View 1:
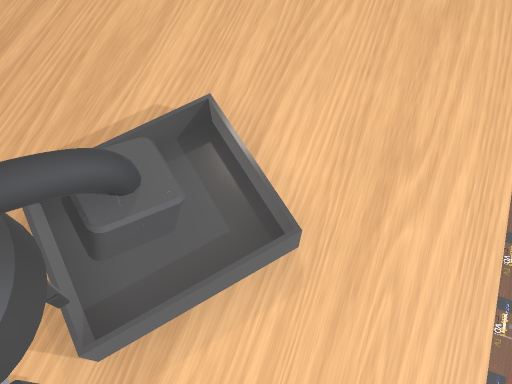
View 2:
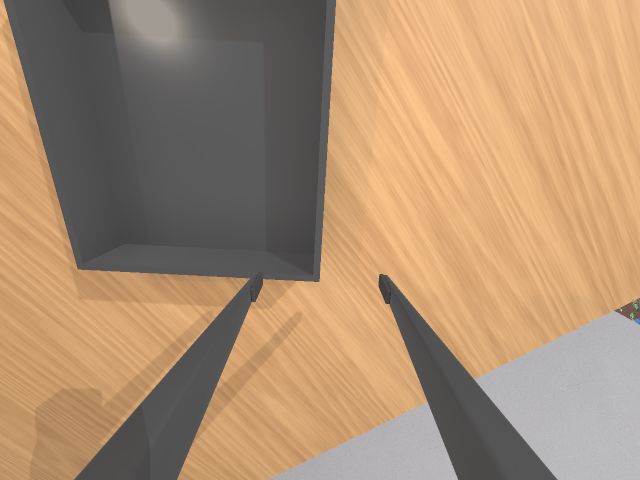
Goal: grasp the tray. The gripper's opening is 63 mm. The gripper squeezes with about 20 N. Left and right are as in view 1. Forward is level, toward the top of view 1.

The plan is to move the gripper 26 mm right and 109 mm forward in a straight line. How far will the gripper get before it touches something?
All the way
